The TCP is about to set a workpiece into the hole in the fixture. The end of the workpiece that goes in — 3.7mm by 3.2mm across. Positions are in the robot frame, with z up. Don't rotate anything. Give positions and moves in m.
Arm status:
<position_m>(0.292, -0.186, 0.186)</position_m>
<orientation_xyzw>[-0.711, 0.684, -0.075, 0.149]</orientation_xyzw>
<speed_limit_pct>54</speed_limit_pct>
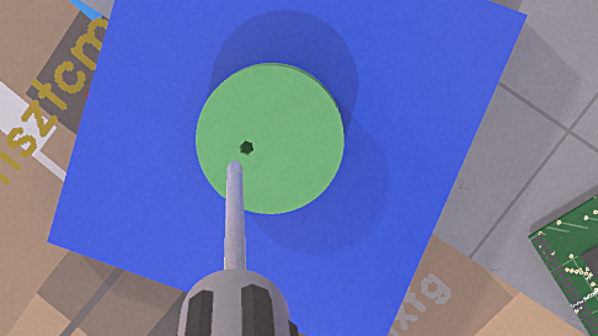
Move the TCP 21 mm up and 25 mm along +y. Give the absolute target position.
(0.292, -0.161, 0.207)
